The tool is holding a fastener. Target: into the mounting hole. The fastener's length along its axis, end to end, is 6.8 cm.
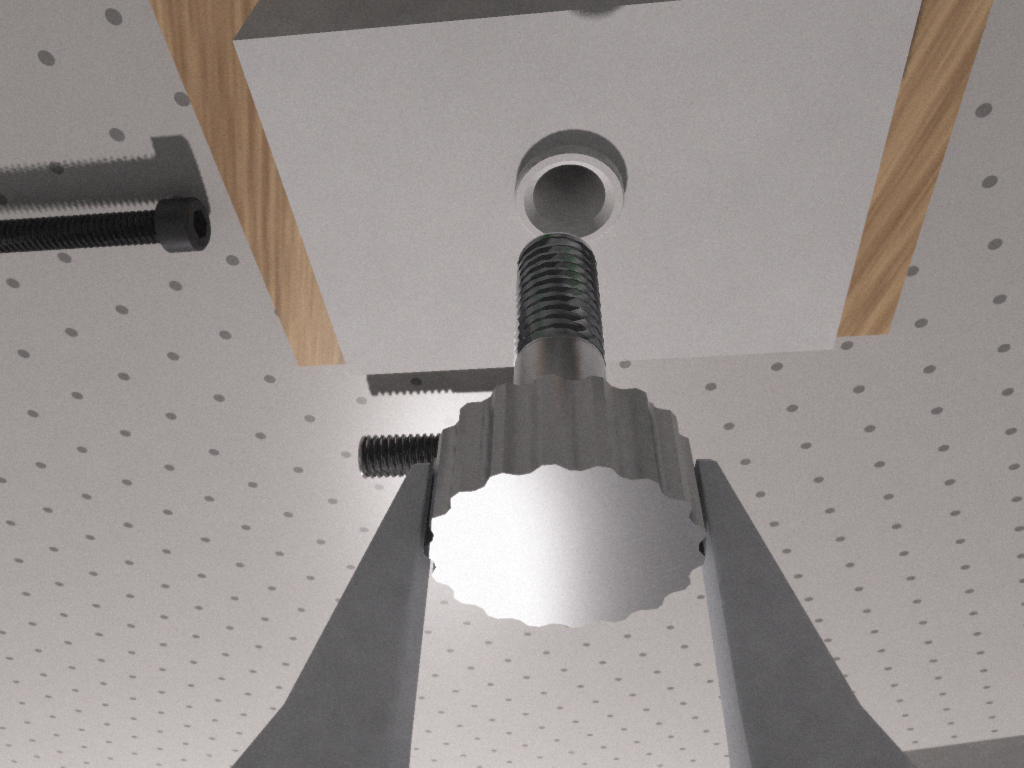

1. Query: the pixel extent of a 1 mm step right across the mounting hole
4.5
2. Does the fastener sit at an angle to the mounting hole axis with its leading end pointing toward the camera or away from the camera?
away
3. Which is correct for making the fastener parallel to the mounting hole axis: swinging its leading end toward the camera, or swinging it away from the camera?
toward
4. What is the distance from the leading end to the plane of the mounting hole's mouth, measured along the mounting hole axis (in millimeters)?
26 mm
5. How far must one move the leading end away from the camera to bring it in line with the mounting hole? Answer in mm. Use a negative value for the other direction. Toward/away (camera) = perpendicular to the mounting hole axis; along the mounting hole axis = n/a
2
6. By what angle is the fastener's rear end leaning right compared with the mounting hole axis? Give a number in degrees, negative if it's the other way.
0
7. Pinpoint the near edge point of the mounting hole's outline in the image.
[568, 169]
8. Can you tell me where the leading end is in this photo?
[556, 263]
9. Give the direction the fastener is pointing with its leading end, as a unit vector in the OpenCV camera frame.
[0.02, -0.69, 0.72]
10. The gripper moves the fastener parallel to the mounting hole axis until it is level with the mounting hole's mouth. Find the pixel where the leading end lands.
[555, 192]
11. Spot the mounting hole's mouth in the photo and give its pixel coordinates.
[569, 201]
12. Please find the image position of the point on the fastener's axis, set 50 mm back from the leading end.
[561, 454]
